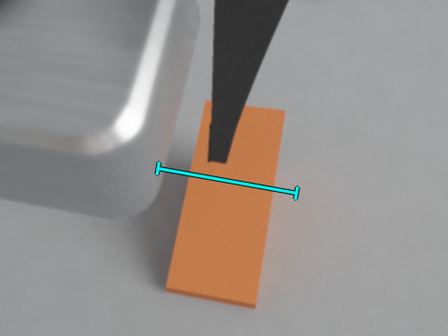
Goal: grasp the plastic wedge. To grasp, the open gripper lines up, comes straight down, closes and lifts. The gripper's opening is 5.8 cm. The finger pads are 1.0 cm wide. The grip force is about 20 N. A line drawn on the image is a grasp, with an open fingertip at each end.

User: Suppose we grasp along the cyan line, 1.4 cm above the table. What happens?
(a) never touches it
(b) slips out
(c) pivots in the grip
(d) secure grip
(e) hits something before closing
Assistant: d
